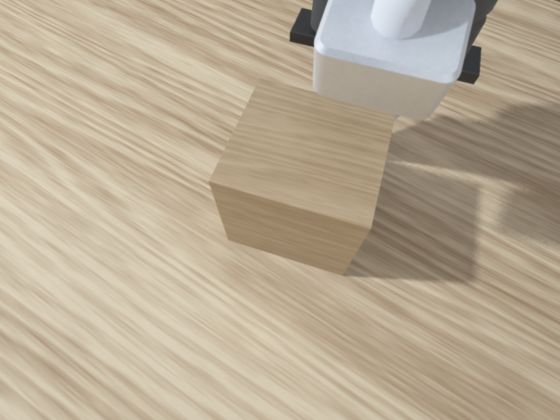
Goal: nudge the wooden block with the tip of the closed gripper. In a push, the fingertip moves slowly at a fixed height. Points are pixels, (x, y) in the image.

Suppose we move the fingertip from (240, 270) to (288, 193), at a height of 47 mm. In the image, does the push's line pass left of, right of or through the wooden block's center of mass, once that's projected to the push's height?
Through it

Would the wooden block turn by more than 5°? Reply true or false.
false
